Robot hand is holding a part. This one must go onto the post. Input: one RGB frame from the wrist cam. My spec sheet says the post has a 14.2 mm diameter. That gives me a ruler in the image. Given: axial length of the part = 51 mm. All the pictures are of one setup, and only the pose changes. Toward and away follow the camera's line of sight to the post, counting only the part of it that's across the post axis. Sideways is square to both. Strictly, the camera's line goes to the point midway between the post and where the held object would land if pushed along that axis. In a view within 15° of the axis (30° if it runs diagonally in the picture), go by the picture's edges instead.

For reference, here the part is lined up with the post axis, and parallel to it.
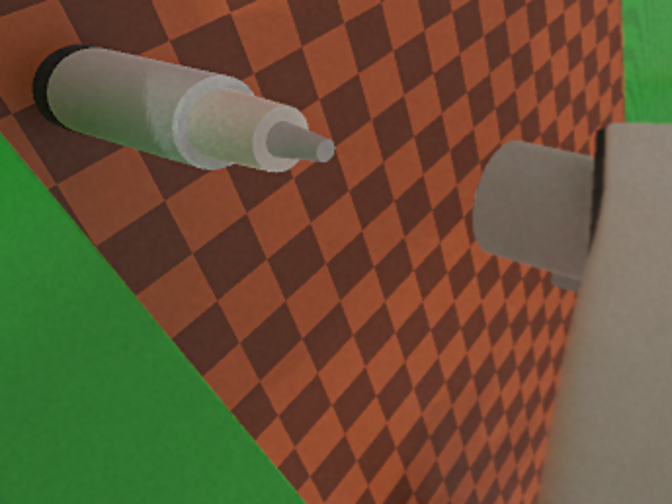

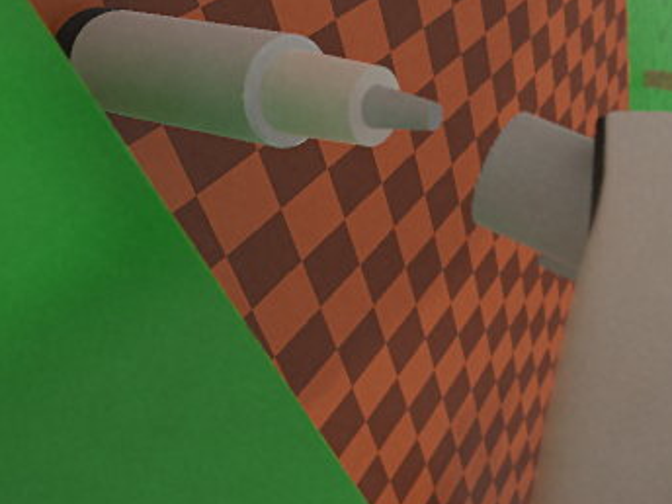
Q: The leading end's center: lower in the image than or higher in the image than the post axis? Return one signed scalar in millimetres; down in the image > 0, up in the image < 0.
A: 5.9

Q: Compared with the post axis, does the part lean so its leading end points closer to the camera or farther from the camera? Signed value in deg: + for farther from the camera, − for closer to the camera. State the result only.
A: -9

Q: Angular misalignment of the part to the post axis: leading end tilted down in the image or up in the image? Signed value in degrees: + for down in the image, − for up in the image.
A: -12

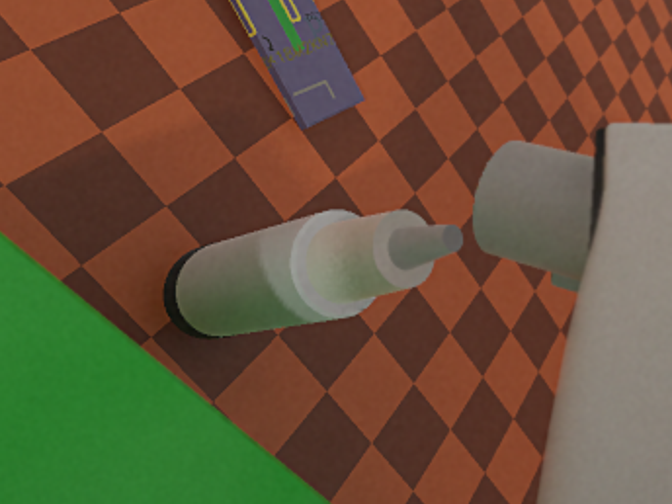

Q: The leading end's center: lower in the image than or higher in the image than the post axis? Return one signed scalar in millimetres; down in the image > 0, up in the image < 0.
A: -4.4

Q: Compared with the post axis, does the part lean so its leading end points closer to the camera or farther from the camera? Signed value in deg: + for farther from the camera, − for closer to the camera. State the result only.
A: -9

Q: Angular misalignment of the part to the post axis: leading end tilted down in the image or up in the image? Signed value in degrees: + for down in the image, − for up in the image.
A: -25

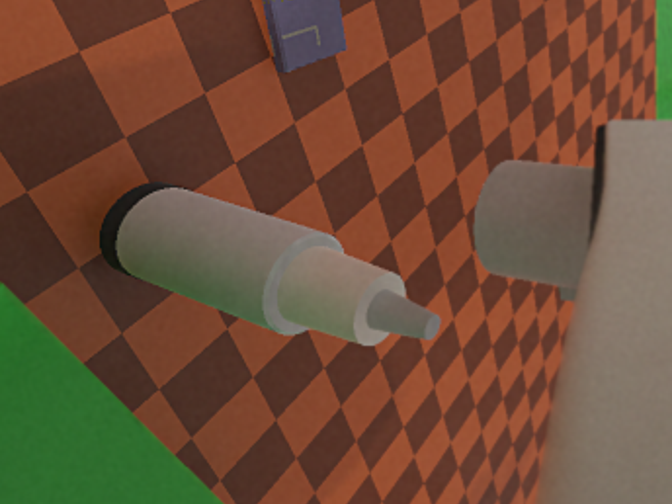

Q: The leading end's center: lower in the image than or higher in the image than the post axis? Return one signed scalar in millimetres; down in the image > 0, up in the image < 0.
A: -20.4

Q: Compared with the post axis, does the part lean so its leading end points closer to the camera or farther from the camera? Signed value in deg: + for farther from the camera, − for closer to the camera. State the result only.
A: 4

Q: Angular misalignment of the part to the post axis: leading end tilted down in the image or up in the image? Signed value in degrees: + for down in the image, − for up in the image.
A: 6

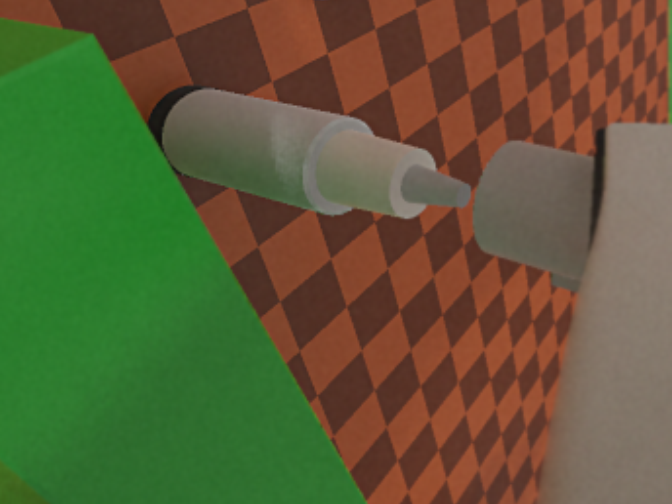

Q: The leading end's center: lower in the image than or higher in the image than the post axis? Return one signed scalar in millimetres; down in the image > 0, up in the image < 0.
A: -1.4

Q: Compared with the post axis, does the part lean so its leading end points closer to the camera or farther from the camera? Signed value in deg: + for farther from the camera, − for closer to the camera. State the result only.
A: -1

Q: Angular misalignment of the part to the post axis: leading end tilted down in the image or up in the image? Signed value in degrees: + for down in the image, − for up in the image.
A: -1

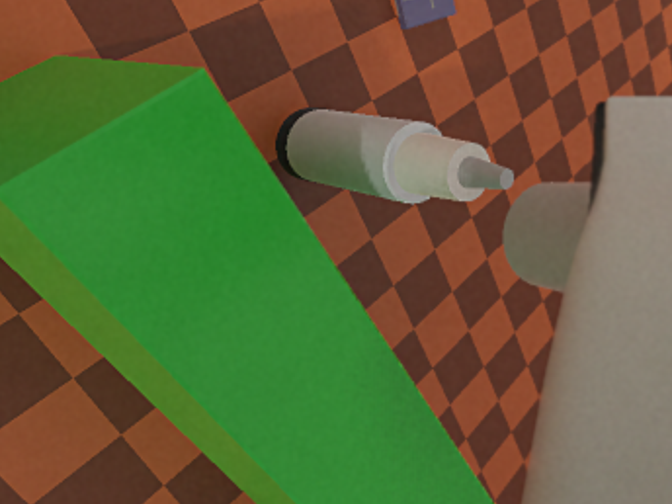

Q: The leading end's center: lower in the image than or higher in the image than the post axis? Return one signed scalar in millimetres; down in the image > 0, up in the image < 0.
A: 8.8

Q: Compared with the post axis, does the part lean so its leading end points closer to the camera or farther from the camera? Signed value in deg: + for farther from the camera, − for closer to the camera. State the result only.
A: 19

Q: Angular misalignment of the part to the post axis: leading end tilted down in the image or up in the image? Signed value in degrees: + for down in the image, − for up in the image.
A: 4

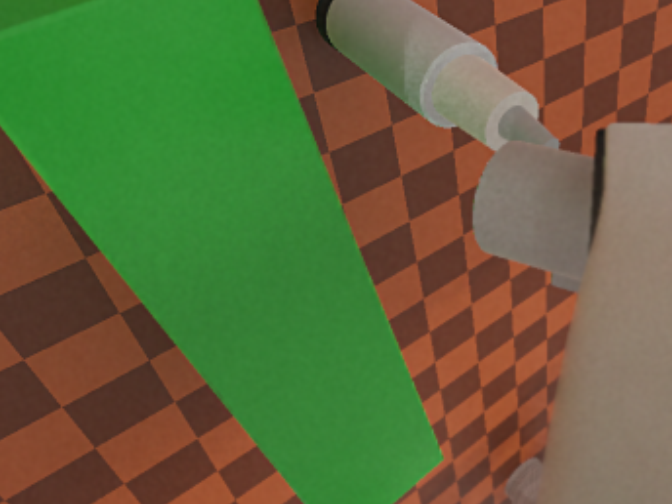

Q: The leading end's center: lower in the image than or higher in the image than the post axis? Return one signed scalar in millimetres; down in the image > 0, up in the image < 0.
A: 11.2

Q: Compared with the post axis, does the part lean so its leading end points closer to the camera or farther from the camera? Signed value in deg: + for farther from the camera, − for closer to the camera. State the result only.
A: -8

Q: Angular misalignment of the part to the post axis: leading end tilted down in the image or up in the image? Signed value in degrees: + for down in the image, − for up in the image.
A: 21
